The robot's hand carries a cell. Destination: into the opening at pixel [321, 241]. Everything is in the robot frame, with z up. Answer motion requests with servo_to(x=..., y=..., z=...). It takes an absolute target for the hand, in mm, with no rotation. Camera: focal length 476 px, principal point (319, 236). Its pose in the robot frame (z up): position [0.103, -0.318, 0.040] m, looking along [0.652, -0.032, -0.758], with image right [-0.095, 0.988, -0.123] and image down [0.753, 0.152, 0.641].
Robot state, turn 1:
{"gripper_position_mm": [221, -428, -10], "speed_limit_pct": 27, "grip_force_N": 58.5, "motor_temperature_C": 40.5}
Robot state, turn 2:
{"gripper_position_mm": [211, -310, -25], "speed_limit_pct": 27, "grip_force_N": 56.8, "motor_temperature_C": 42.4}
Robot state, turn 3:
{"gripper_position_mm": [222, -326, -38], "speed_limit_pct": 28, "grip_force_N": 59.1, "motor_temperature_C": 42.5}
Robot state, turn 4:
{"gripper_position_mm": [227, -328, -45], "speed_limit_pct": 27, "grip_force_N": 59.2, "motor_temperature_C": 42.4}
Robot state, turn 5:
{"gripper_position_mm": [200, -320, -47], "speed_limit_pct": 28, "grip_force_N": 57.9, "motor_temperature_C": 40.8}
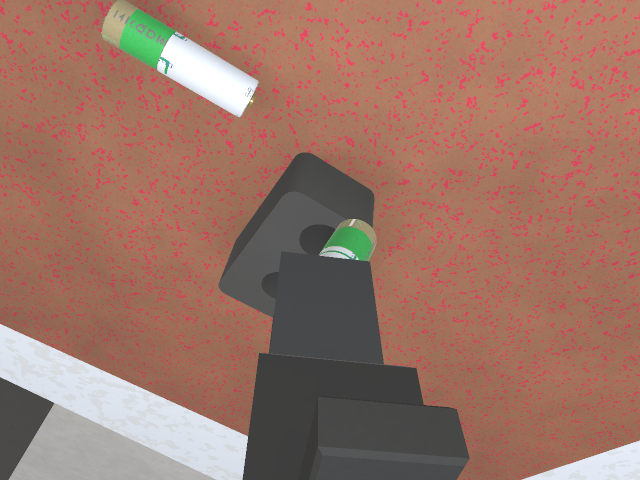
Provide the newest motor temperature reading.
40.8 C
